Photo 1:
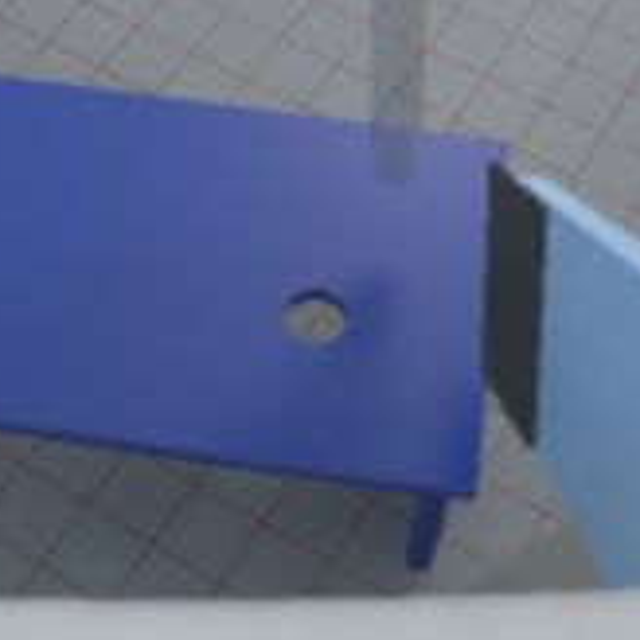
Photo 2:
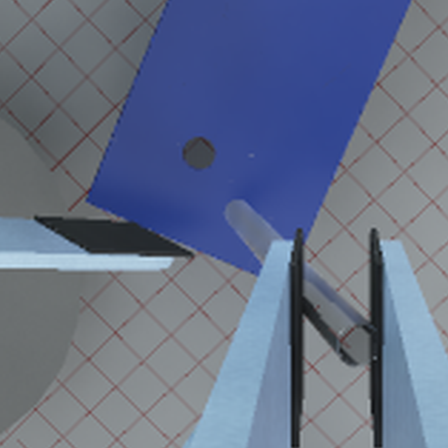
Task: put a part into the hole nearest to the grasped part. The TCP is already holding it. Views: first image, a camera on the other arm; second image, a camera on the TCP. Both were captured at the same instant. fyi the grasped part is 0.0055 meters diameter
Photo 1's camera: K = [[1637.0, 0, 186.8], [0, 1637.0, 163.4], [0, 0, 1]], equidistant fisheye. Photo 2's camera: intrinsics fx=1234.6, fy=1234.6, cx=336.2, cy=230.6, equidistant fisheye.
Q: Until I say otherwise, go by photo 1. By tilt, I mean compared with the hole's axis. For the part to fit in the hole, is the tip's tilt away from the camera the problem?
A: No

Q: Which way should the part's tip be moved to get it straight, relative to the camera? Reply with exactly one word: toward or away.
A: away

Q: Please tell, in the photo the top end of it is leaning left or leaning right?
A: left

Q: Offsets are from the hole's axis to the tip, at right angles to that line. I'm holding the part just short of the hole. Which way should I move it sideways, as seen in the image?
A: Left.

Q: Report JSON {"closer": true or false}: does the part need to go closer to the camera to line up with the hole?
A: {"closer": true}

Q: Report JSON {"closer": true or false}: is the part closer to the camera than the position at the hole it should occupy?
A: {"closer": false}
